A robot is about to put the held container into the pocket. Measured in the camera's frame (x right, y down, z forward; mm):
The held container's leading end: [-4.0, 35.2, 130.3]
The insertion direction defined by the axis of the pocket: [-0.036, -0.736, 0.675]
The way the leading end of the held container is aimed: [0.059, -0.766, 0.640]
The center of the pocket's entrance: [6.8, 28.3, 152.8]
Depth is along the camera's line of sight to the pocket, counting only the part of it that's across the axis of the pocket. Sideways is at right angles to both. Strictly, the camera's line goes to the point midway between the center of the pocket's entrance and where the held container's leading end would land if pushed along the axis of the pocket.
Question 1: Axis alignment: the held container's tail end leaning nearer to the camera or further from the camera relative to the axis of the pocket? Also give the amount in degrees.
2 deg further
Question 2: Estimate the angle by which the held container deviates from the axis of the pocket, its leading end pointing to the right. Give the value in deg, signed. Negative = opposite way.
+6
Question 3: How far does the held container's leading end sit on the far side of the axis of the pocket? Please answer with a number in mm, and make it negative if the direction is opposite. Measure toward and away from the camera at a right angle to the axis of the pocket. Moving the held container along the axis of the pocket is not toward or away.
-12.2
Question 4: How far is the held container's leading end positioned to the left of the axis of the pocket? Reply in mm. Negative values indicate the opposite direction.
+11.1
